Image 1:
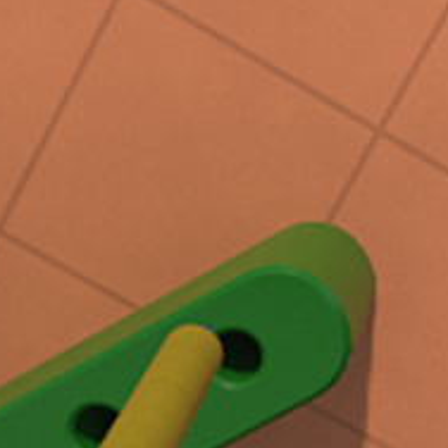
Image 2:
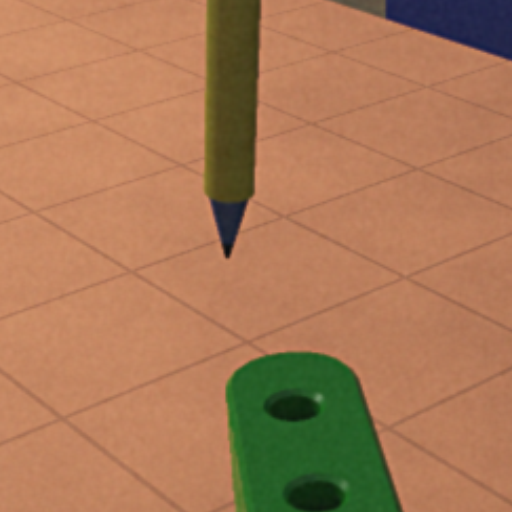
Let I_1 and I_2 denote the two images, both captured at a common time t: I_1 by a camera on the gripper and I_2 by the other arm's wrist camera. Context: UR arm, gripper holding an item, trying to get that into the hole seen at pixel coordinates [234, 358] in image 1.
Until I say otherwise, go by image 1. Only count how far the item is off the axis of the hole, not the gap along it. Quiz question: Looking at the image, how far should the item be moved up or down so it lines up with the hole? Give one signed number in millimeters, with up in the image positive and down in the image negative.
-11.0 mm
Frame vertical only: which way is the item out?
Toward the top
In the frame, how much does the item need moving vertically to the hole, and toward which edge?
11.0 mm, toward the bottom edge
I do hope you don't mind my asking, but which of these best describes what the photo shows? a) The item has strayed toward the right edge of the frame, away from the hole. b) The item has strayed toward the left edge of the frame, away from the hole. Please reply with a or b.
a
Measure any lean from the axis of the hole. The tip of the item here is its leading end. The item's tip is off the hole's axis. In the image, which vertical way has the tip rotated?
Up
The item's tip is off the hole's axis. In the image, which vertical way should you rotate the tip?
Down
